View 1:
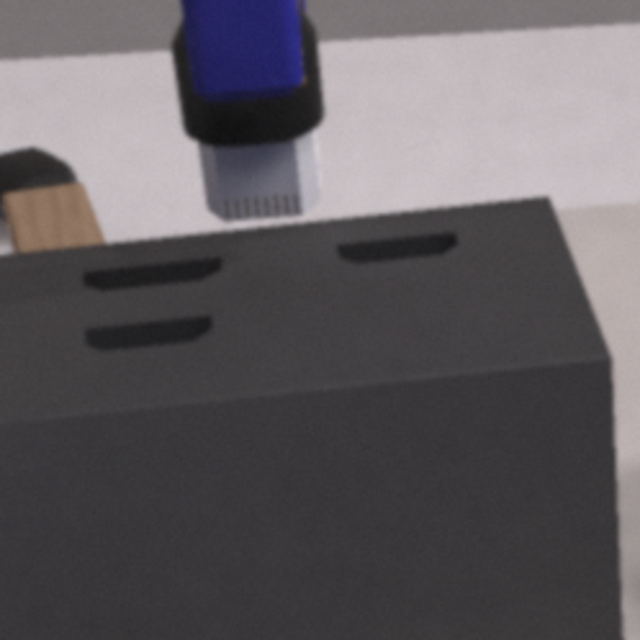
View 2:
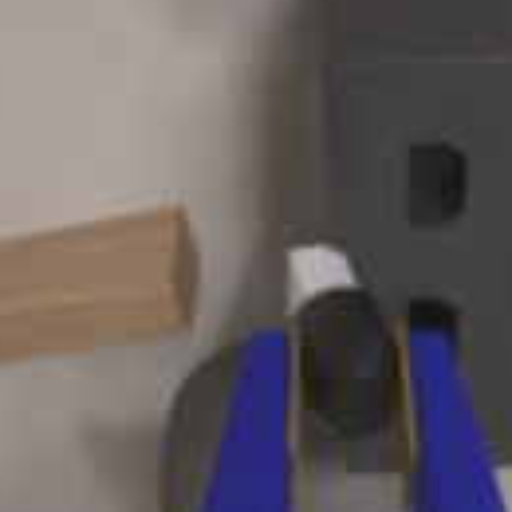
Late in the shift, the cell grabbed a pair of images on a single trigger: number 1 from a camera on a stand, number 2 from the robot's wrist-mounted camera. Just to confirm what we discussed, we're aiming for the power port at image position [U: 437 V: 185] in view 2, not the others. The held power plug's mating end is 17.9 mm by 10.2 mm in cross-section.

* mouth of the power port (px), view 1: [397, 248]
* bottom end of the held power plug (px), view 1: [264, 202]
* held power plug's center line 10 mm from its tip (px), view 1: [256, 144]
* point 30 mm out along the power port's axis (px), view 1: [379, 40]
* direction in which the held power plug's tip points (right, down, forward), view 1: [0.07, 0.68, 0.73]
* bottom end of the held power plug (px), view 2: [315, 284]
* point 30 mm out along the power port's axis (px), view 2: [455, 297]
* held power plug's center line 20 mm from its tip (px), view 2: [343, 355]
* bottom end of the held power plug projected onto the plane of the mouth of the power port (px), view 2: [315, 276]
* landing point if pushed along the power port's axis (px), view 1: [265, 217]
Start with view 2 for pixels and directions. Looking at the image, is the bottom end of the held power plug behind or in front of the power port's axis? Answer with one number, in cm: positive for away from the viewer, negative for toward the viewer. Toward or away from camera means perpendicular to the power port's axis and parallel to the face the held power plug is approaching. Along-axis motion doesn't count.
1.9
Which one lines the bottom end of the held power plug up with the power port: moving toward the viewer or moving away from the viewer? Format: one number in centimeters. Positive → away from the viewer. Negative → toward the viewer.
-1.9
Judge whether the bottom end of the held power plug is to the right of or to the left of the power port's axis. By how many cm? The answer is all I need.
left, 2.3 cm
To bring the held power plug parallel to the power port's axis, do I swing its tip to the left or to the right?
right
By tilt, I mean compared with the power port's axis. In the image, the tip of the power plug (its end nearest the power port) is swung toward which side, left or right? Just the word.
left
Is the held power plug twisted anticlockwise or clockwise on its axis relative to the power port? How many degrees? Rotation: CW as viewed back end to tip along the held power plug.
clockwise, 3°
